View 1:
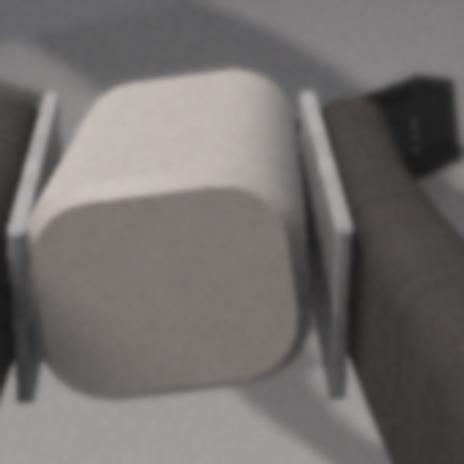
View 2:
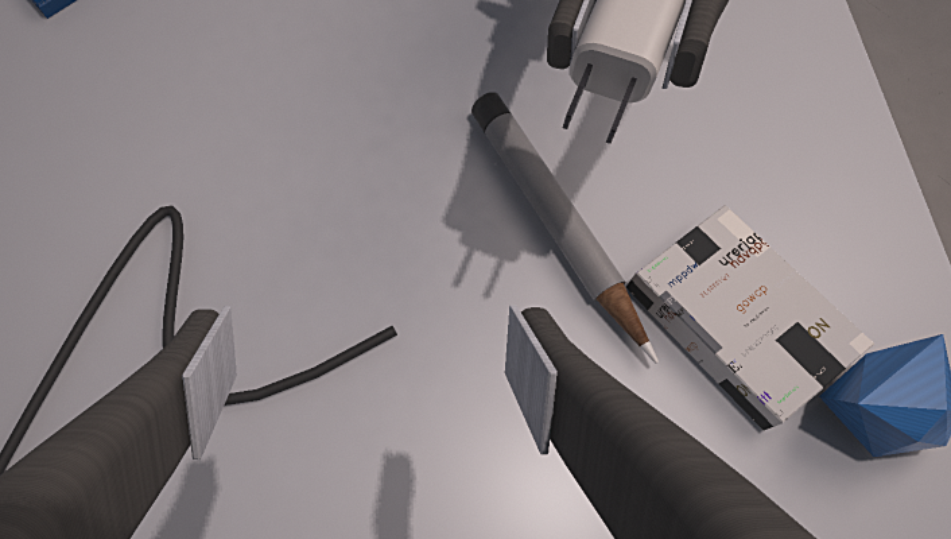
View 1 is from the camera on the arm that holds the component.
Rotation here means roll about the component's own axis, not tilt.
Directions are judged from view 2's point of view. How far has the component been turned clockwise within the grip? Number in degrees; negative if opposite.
8
